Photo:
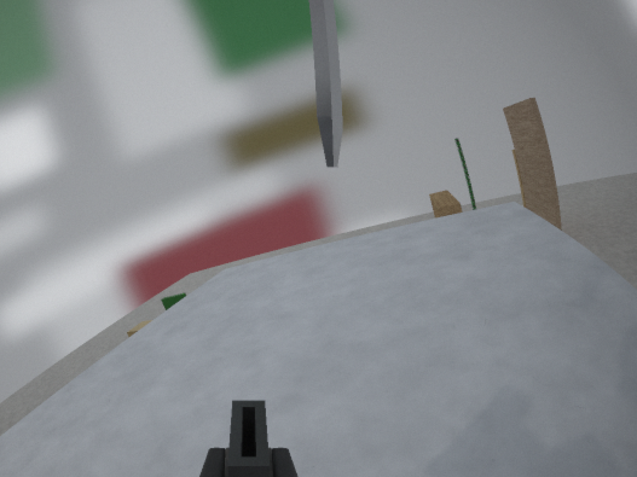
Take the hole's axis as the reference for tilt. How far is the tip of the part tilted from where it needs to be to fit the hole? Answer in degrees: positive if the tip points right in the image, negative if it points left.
+2°
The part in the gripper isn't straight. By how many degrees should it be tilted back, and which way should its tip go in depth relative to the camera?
5°, tip toward the camera
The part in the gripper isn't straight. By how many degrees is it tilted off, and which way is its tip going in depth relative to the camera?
5°, tip away from the camera
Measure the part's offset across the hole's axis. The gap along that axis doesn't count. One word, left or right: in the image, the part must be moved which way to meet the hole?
left
